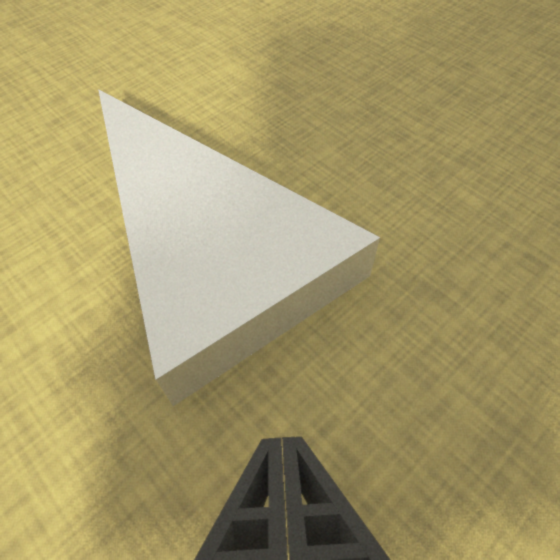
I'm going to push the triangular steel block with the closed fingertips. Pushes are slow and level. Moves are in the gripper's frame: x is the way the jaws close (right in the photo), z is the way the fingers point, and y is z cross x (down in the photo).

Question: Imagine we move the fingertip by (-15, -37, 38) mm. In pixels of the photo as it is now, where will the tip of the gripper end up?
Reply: (219, 267)

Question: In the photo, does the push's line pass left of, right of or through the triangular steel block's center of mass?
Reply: Through it

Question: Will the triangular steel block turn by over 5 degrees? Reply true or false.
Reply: false

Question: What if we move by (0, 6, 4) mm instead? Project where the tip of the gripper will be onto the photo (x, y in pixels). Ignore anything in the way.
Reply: (283, 469)
